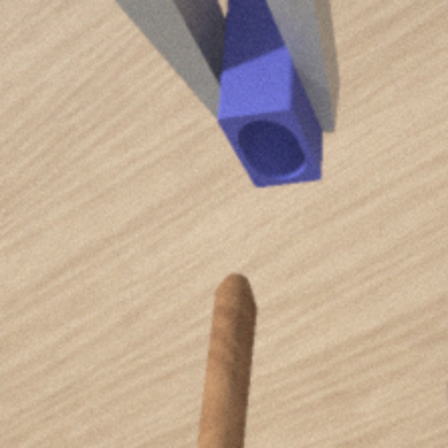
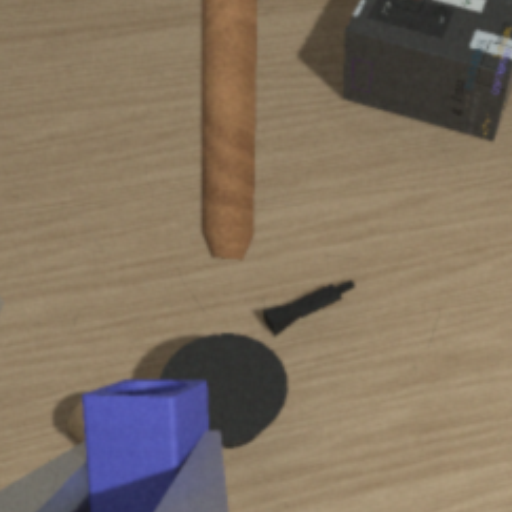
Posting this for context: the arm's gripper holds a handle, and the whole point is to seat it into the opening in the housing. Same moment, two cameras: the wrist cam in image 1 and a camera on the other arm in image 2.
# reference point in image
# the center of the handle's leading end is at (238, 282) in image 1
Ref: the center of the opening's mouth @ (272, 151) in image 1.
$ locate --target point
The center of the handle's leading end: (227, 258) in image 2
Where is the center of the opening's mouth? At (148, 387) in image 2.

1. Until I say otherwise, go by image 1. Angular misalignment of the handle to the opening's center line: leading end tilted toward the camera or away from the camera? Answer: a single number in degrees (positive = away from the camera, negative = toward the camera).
-1
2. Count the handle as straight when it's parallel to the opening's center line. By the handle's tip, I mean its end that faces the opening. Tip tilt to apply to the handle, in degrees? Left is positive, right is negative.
+2°
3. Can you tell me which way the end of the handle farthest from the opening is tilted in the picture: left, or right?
Left
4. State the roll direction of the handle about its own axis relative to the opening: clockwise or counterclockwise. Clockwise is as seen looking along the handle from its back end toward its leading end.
Clockwise
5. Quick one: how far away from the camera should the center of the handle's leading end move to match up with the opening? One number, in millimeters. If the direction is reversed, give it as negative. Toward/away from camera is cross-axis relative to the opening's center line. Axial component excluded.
-14.1
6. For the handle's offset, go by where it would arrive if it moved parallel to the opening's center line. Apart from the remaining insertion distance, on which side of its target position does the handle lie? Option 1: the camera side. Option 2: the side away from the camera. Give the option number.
2
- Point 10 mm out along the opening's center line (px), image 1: (270, 196)
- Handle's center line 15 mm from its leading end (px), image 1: (231, 353)
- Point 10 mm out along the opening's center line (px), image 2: (144, 321)
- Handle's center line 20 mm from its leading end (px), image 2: (228, 127)
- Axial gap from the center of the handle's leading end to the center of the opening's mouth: 19.6 mm
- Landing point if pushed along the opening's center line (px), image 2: (231, 379)
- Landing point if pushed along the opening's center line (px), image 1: (244, 198)
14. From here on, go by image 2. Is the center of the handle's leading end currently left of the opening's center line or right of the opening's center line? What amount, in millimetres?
12.9 mm right
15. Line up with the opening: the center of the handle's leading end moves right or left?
Left
